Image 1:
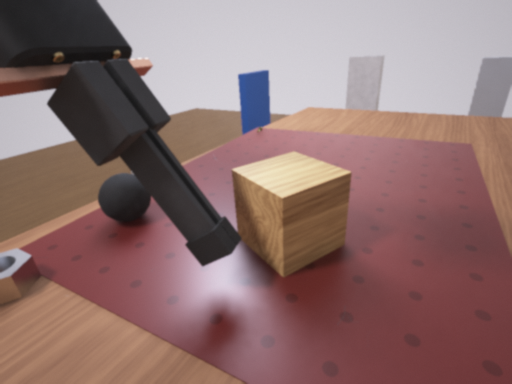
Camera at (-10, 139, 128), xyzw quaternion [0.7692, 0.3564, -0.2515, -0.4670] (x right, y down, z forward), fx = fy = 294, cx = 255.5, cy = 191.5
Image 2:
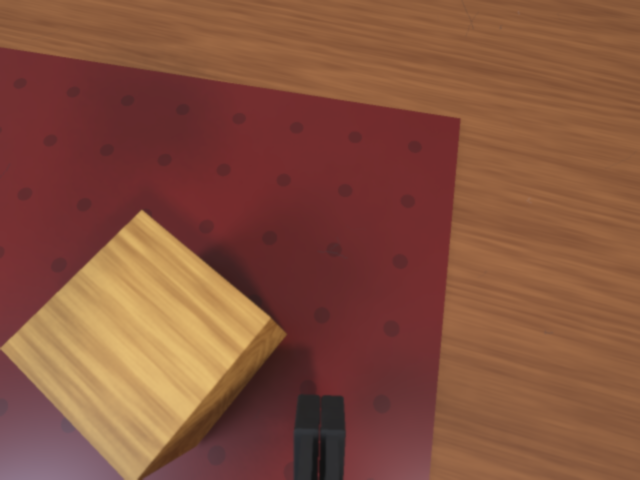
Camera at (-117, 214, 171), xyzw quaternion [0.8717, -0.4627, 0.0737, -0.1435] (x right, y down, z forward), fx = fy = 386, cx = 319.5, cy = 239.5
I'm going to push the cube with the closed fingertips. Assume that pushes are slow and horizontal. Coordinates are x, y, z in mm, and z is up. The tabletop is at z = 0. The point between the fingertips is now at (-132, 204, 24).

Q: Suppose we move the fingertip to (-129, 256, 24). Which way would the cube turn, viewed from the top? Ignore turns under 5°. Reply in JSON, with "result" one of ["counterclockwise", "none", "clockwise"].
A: {"result": "counterclockwise"}
